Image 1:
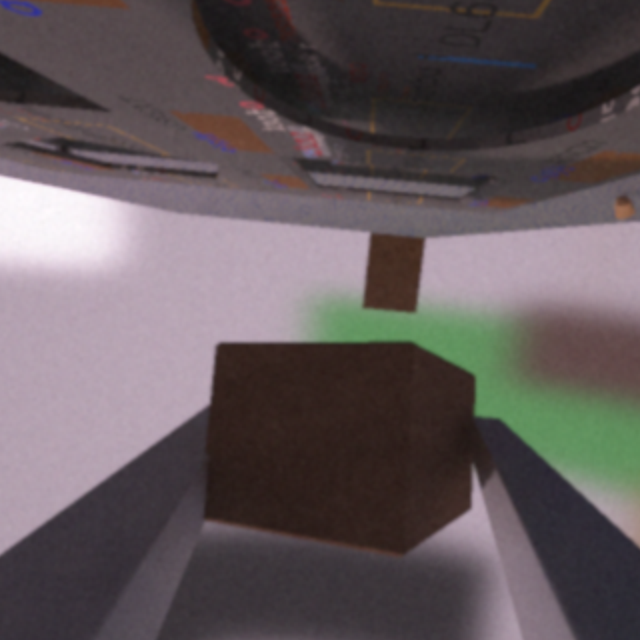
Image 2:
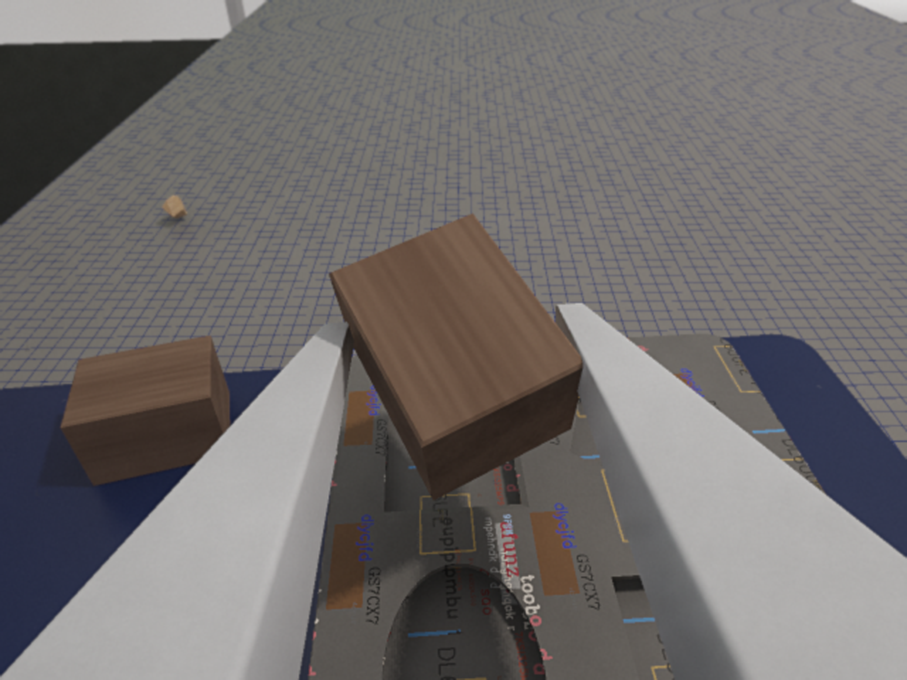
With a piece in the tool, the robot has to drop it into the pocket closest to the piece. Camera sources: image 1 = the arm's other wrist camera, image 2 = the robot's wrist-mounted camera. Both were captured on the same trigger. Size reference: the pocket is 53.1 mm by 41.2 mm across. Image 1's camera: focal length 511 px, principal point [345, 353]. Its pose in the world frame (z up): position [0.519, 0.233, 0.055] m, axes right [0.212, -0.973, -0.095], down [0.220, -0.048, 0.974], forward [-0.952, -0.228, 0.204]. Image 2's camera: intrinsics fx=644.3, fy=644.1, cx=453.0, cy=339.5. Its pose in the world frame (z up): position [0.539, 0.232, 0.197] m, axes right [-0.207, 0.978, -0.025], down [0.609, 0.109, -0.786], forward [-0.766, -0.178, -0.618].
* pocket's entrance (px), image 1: [391, 185]
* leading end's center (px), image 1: [363, 359]
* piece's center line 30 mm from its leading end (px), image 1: [354, 498]
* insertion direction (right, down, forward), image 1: [0.10, -0.97, -0.20]
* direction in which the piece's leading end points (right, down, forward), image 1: [0.07, -0.99, 0.12]
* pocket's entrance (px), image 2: [448, 440]
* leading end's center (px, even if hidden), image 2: [456, 386]
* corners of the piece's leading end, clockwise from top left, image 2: [355, 347], [474, 293], [567, 429], [434, 497]
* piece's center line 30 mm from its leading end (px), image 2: [450, 323]
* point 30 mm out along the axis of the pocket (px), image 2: [445, 371]
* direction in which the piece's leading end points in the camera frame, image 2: [0.05, 0.54, 0.84]
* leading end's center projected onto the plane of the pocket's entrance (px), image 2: [459, 480]
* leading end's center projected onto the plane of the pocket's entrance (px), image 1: [382, 174]

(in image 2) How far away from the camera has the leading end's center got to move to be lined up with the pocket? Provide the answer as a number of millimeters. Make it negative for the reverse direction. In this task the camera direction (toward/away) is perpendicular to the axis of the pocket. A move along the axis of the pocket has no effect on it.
17

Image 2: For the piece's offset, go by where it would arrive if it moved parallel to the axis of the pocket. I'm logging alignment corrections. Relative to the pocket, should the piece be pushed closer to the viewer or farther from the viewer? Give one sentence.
It should be pushed farther from the viewer.

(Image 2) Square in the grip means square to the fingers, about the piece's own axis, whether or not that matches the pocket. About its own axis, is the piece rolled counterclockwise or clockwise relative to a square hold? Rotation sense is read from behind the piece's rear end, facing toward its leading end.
counterclockwise

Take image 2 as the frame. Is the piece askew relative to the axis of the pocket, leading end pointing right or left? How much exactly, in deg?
right, 2°

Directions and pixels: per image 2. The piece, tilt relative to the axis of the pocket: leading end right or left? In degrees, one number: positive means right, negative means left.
2

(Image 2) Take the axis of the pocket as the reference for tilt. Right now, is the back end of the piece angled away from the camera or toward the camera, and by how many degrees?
Toward the camera, 19 degrees

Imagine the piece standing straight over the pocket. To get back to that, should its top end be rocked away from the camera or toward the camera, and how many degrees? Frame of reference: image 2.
Away from the camera, 19 degrees.

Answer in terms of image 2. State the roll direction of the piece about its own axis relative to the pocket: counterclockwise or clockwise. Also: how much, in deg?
counterclockwise, 24°

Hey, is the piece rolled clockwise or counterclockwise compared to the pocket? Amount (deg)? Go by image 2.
counterclockwise, 24°

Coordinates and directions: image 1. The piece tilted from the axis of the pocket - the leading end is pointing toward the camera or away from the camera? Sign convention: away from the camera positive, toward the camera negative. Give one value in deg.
19

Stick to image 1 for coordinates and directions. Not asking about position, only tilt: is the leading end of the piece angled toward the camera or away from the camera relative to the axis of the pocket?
away

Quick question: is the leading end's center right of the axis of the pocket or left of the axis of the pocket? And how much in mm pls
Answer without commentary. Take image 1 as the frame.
left, 2 mm

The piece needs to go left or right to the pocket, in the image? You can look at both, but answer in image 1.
Right
